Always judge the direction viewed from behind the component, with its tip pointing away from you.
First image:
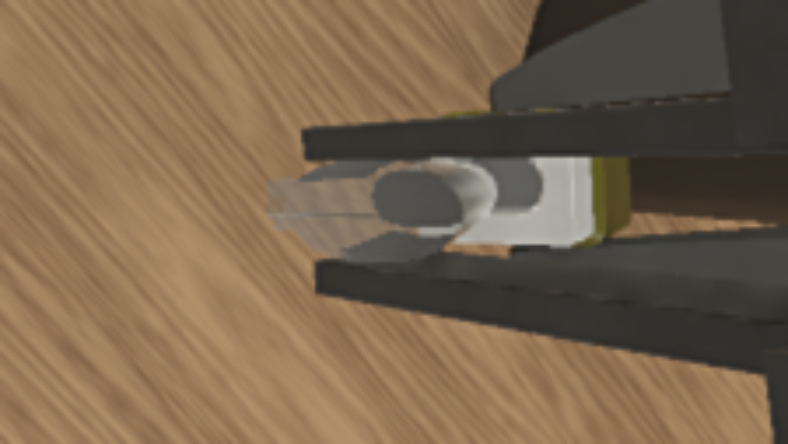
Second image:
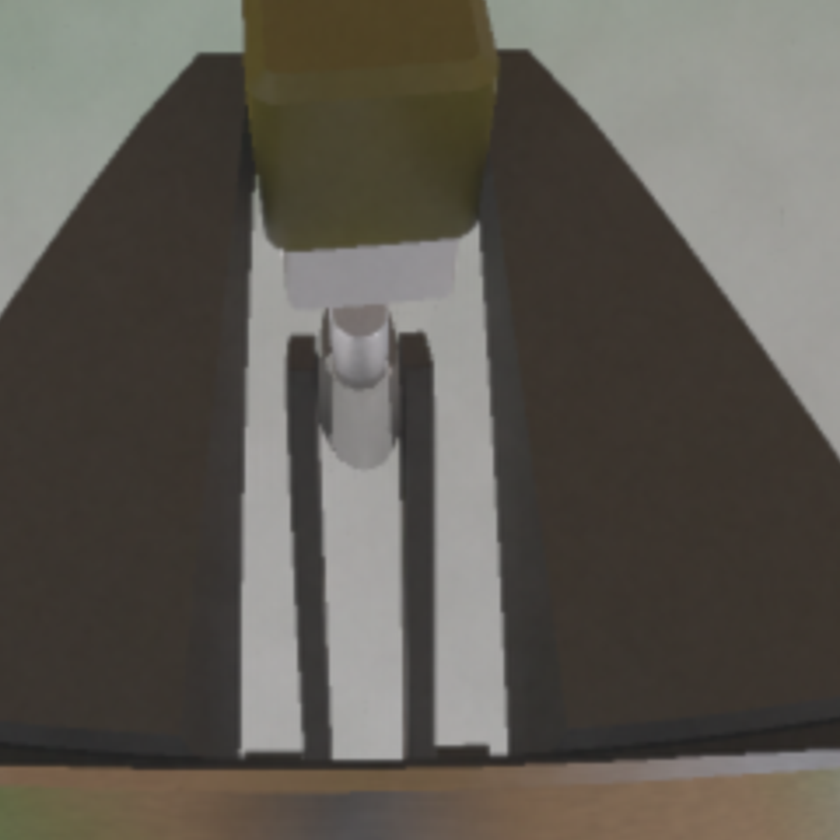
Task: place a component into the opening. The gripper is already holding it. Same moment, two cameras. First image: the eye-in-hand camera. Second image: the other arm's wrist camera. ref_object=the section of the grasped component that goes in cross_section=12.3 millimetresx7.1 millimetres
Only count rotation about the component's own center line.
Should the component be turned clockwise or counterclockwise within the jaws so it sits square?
Counterclockwise
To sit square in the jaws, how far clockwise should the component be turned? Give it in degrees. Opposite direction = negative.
-4
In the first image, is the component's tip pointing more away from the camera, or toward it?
Away
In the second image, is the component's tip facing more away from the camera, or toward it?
Toward
